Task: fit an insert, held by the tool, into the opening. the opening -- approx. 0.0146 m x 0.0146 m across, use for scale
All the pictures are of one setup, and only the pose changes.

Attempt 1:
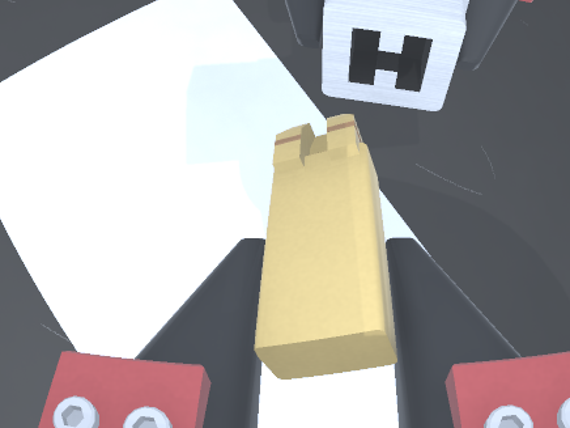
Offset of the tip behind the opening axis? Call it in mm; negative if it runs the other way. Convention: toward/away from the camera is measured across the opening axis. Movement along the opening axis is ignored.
10.0
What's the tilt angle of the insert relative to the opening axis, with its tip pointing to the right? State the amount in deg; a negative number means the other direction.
-8
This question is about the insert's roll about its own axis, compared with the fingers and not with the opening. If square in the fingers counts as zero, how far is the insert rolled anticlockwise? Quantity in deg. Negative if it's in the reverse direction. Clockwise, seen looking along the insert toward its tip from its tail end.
17
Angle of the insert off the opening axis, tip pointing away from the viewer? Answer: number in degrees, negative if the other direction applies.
18
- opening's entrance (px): (388, 61)
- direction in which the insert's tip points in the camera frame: [0.00, -0.63, 0.78]
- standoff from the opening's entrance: 13.5 mm

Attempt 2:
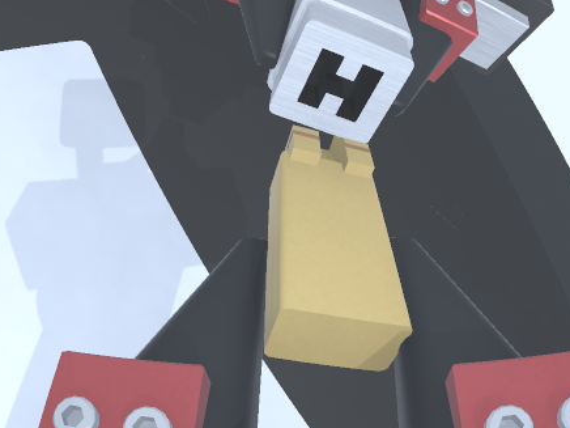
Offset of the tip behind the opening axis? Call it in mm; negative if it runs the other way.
3.7
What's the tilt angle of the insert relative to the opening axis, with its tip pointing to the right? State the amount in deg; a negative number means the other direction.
-4
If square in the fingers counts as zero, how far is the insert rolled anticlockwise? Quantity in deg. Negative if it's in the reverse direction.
-18
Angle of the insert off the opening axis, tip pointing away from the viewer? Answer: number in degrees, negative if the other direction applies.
9
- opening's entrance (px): (339, 87)
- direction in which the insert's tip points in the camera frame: [-0.07, -0.51, 0.86]
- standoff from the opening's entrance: 19.3 mm
